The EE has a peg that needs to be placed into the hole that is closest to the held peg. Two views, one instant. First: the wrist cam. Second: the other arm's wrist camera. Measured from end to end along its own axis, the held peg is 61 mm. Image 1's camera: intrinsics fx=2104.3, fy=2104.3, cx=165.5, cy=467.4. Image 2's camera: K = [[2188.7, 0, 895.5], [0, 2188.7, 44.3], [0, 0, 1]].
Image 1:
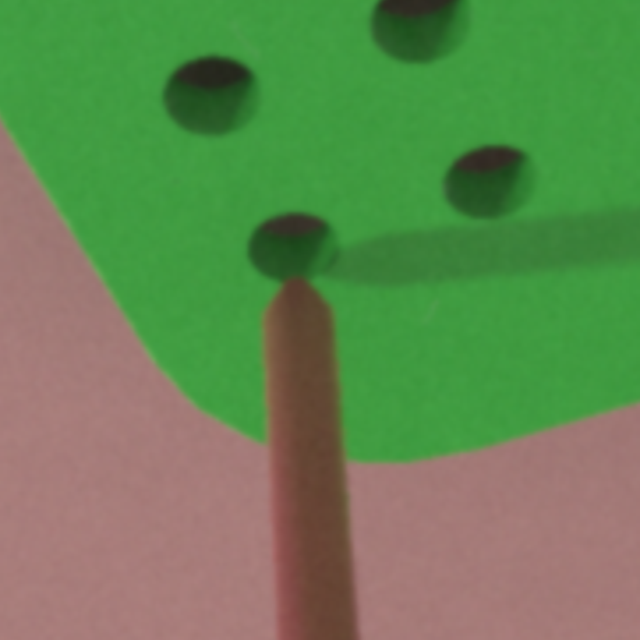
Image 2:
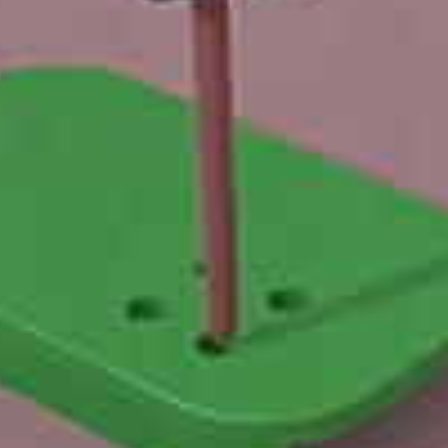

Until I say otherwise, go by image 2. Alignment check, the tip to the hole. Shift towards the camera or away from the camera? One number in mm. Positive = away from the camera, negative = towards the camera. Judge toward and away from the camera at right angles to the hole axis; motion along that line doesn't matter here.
+2
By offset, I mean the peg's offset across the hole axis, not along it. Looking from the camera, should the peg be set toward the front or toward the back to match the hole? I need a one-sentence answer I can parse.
It should be set toward the back.
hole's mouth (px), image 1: (293, 248)
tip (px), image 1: (296, 289)
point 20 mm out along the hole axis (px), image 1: (309, 497)
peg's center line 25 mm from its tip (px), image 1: (317, 617)
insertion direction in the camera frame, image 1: [0.00, -0.73, 0.68]
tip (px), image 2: (224, 338)
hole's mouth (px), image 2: (217, 343)
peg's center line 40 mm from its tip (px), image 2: (211, 55)
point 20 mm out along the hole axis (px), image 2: (211, 207)
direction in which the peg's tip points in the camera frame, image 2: [-0.10, 0.89, 0.45]
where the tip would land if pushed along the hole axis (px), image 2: (224, 349)
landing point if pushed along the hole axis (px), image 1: (295, 270)
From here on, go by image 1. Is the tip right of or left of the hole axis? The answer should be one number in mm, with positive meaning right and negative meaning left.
0
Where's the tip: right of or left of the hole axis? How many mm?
0 mm
